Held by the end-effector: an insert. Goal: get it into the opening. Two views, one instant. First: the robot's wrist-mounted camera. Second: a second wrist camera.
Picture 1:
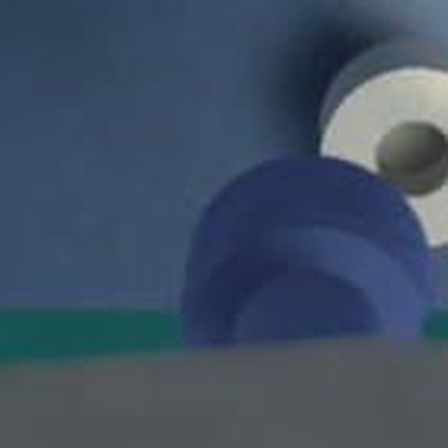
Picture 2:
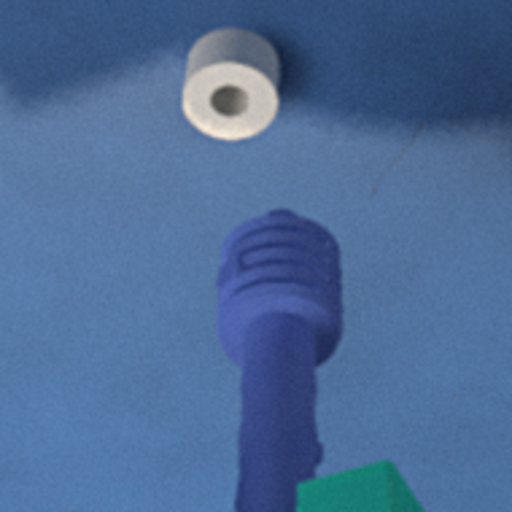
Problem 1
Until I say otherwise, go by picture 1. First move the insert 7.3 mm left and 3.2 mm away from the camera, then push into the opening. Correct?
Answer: Not yet. That move goes the wrong way. Move the insert 7.3 mm right and 3.2 mm away from the camera. Then push it straight in.
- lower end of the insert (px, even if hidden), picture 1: (310, 241)
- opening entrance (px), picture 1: (414, 159)
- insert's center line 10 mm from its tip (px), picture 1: (309, 294)
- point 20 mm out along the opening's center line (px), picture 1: (430, 248)
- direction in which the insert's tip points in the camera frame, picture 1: [0.01, -0.29, 0.96]
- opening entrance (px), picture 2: (229, 101)
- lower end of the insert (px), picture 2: (281, 224)
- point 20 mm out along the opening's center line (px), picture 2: (220, 198)
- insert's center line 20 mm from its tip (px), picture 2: (279, 348)
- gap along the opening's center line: 25.8 mm
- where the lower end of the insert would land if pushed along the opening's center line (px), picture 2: (287, 96)
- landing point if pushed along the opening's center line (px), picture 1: (305, 127)
